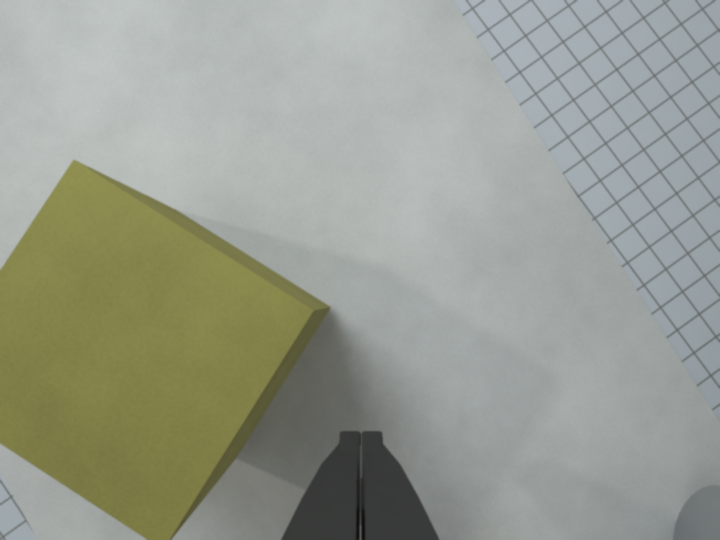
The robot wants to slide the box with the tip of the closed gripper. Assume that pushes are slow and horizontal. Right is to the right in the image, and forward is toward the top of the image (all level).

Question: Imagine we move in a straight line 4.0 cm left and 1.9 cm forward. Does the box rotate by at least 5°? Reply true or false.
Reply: false
